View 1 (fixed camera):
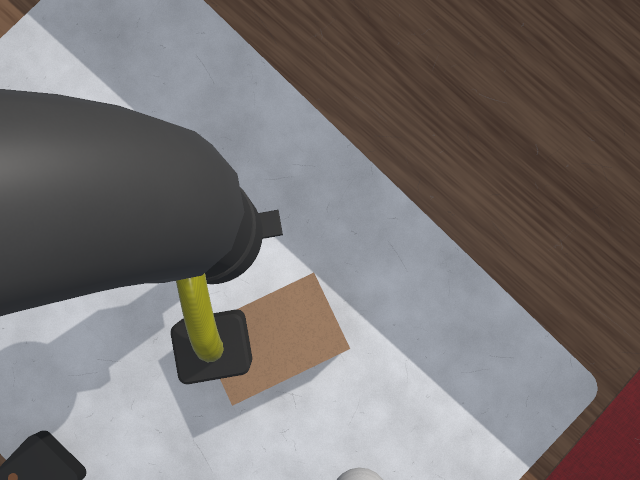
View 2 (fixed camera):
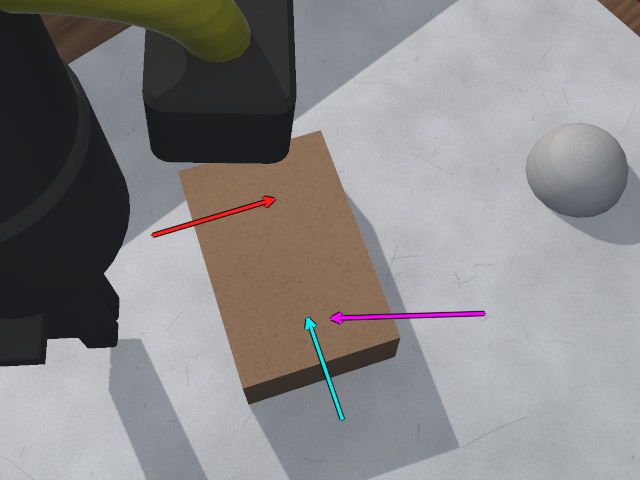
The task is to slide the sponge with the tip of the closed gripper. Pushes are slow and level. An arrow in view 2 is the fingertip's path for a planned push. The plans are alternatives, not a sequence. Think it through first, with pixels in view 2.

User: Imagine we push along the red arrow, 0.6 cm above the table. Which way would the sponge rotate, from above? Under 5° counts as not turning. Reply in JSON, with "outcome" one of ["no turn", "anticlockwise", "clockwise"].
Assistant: Center of mass: [285, 263]
Path: [153, 235] to [272, 199]
Looking along the push, its line passes 3.3 cm left of the center of mass.
Pushing on the left turns it clockwise.
Answer: {"outcome": "clockwise"}

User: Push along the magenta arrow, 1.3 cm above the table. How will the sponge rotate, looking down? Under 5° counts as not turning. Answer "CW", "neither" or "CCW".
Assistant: Center of mass: [285, 263]
Path: [483, 313] to [332, 318]
Looking along the push, its line passes 2.4 cm left of the center of mass.
Pushing on the left turns it clockwise.
Answer: CW
